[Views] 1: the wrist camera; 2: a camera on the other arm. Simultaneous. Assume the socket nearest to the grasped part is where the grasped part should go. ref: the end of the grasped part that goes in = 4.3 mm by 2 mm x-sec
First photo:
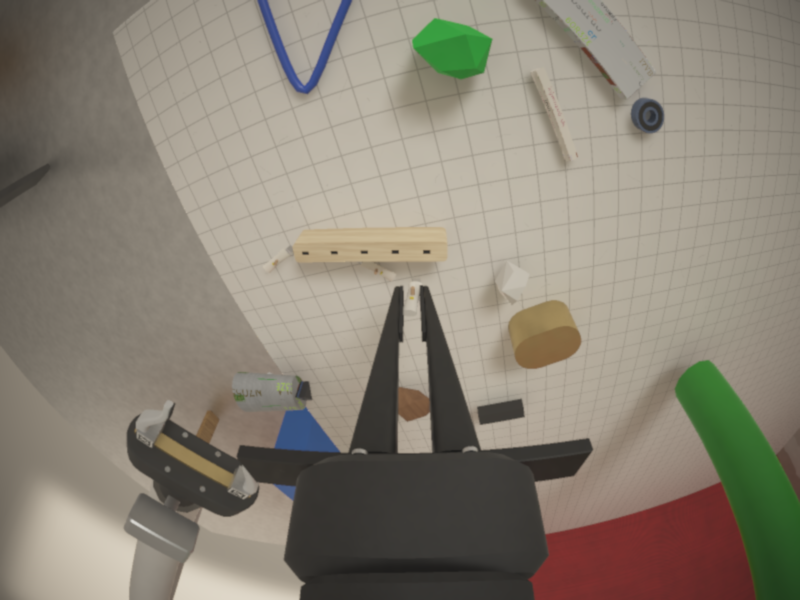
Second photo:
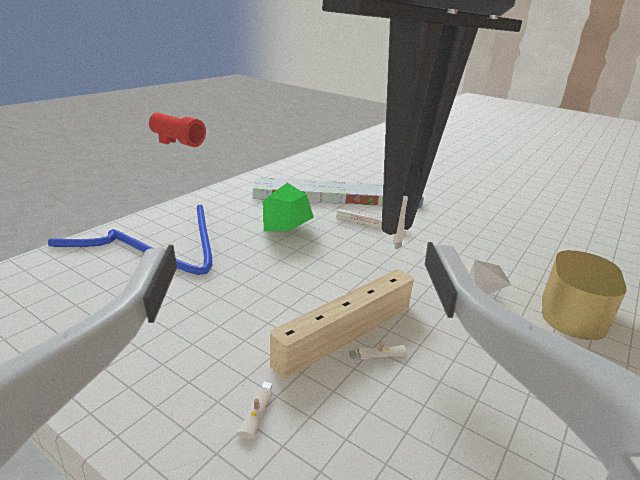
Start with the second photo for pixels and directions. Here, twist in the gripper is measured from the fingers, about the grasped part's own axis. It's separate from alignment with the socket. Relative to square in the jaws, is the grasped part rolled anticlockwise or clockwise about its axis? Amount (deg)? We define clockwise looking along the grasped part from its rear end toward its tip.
Can't tell exactly from this view: probably between 18° clockwise and 20° anticlockwise. I'd look again from closer, or from another side.

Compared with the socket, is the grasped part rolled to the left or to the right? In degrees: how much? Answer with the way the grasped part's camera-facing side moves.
Can't tell exactly from this view: probably between 22° left and 15° right. A closer look or another angle would help.

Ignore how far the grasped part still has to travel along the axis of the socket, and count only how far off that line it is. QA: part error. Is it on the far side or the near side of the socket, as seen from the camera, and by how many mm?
Near side, 7 mm

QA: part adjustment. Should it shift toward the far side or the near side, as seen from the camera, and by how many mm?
Far side, 7 mm

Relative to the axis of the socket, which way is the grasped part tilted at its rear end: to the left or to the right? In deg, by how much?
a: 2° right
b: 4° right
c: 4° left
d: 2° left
c

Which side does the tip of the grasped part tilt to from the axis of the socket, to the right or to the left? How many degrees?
4° right

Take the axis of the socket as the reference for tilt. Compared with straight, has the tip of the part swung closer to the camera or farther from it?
farther
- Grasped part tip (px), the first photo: (417, 279)
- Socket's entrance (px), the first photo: (426, 252)
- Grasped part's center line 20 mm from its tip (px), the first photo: (412, 299)
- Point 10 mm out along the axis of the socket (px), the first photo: (426, 259)
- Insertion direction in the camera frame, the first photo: [0.05, -0.60, 0.80]
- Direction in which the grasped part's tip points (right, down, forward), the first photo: [0.16, -0.60, 0.79]
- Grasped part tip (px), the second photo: (397, 247)
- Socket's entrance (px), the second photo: (393, 280)
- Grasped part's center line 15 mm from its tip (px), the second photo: (399, 225)
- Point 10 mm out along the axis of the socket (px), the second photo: (395, 266)
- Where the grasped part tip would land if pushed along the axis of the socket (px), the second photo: (391, 286)
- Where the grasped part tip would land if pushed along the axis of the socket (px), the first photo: (417, 256)

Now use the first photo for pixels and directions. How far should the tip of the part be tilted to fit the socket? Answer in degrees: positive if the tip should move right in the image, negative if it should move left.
-6°
